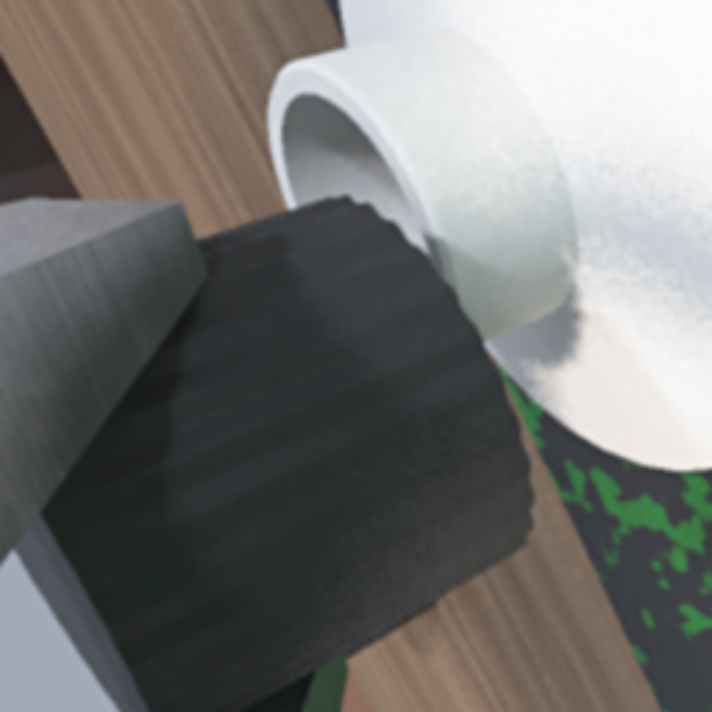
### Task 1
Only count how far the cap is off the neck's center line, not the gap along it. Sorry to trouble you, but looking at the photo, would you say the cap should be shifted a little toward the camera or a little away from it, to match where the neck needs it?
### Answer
away
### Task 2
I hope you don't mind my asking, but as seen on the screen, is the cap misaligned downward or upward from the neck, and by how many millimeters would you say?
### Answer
Downward, 14 mm
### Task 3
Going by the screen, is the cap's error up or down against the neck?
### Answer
The error is down on the screen.
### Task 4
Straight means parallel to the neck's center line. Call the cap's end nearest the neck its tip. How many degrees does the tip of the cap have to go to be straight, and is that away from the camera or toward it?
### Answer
2°, away from the camera
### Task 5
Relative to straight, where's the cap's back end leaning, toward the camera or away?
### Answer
It's leaning away from the camera.
